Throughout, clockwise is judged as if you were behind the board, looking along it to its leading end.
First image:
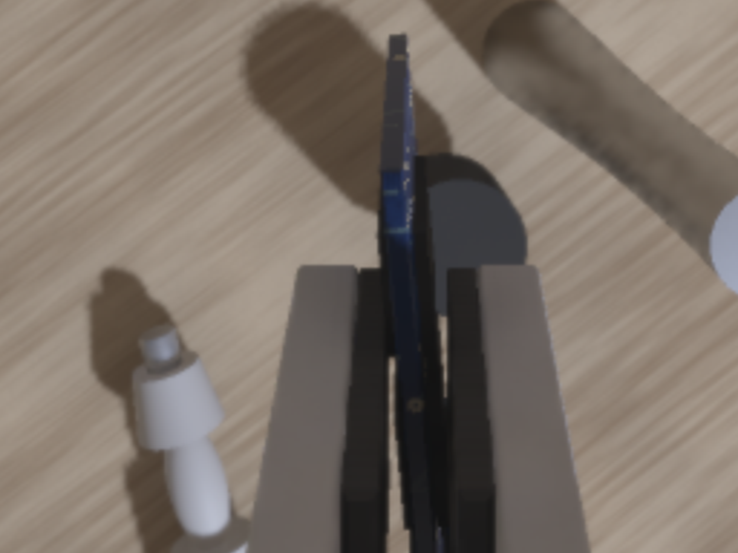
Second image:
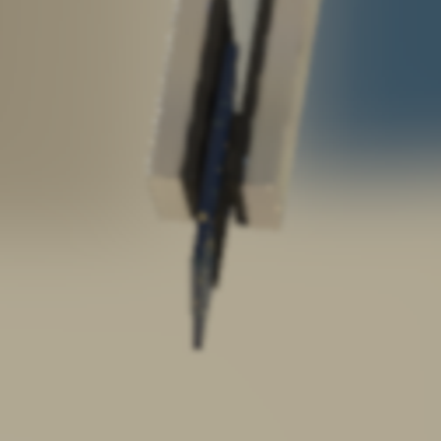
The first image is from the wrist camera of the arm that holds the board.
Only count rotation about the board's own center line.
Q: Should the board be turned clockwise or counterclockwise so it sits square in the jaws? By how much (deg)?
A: 4.6° clockwise
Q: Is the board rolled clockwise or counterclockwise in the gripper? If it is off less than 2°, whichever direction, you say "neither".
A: counterclockwise
